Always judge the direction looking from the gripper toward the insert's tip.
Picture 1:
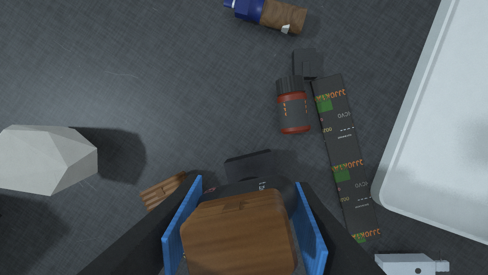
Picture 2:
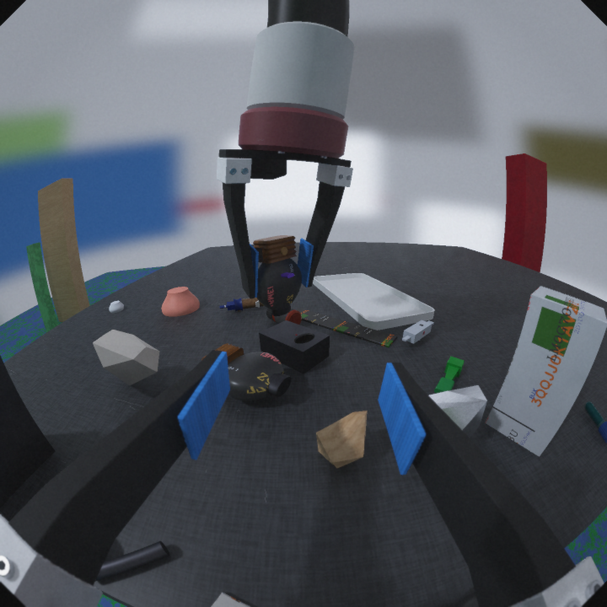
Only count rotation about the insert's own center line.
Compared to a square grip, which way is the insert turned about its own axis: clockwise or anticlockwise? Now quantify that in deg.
Anticlockwise, 17°

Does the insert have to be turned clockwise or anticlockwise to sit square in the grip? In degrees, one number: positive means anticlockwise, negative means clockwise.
-17
